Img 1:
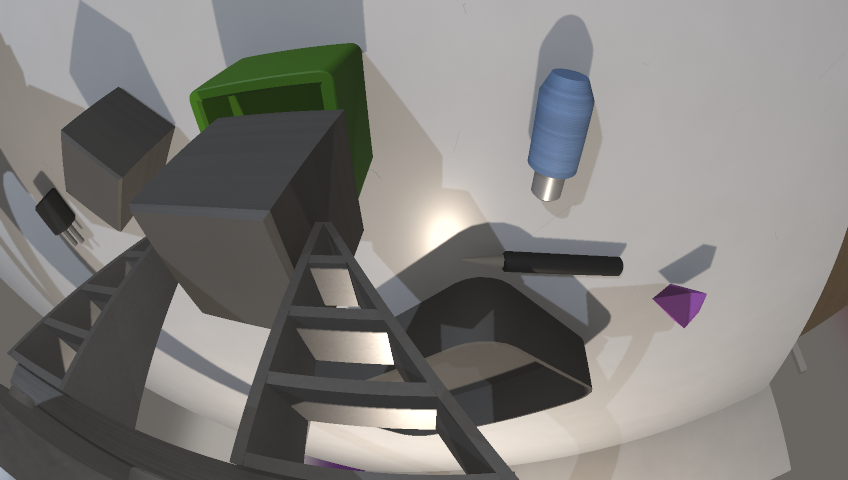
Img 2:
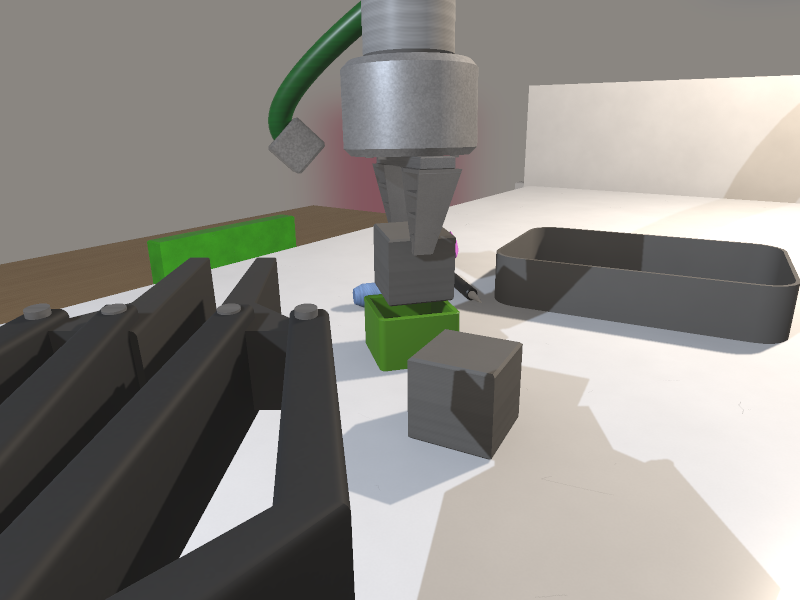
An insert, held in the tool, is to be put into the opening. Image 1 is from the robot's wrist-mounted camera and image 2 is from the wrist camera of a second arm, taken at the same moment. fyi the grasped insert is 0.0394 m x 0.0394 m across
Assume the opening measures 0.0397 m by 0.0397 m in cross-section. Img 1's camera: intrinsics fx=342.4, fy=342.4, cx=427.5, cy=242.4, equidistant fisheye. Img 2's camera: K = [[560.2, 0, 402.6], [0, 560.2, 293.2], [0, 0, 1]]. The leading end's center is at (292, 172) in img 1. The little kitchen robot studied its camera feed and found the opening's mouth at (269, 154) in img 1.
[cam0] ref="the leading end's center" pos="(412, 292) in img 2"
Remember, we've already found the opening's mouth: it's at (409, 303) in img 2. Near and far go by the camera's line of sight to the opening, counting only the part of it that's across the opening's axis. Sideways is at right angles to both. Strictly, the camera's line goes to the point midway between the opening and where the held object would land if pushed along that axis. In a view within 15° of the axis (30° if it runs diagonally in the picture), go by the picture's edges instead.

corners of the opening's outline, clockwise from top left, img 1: (199, 102), (319, 85), (342, 205), (238, 204)
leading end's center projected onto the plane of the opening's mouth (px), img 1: (297, 164)
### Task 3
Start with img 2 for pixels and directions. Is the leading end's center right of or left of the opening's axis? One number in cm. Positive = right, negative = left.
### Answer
+0.17
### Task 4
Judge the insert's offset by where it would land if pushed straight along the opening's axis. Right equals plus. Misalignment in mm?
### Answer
1.7 mm
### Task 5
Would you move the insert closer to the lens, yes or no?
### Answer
Yes
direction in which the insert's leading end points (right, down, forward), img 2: [0.00, 0.93, 0.37]
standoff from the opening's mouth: 0.43 cm
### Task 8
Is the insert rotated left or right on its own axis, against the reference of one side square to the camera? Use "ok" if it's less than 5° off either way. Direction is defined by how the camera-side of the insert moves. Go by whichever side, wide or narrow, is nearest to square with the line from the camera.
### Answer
right
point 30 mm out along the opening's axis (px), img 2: (409, 255)
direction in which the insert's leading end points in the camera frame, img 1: [0.13, -0.71, 0.70]
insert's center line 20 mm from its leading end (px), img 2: (412, 261)
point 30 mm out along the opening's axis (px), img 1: (222, 221)
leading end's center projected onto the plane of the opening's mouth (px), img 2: (412, 298)
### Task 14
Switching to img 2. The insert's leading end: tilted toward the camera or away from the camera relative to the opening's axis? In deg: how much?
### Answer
away, 4°
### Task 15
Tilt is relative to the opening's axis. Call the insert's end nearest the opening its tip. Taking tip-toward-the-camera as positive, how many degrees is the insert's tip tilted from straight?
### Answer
-4 degrees
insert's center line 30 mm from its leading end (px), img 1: (242, 247)
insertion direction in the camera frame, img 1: [0.06, -0.72, 0.70]
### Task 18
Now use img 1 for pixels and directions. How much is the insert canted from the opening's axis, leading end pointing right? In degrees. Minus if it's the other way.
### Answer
+3
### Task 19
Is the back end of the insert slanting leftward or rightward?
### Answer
It slants leftward.
